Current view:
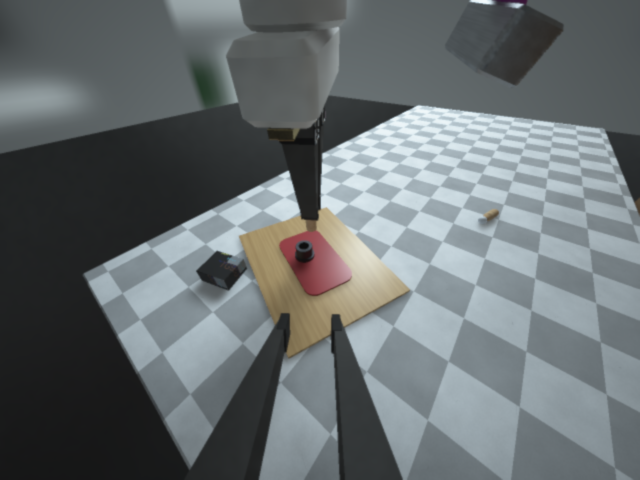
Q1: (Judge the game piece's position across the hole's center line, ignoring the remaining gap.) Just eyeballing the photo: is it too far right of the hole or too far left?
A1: It's too far right.

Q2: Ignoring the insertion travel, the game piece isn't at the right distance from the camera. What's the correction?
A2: Bring it closer to the camera.

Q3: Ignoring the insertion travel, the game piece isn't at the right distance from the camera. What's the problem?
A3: It's too far from the camera.
